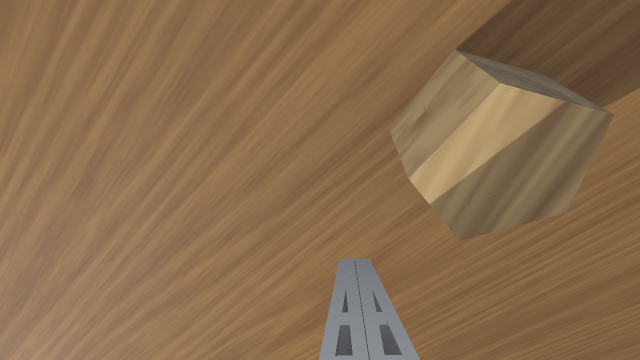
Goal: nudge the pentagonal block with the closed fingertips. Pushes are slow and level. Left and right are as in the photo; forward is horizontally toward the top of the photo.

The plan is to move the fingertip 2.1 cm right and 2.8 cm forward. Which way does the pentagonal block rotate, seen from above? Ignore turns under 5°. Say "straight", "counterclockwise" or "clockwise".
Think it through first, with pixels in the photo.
The push goes from [353, 275] to [450, 195].
In the photo, it goes mostly right.
The center of mass is at [483, 145]. Projected to the push's height, it's at [494, 158].
The push's line passes through the center of mass.
Pushing right, through the center of mass, slides it with almost no turn.
Answer: straight
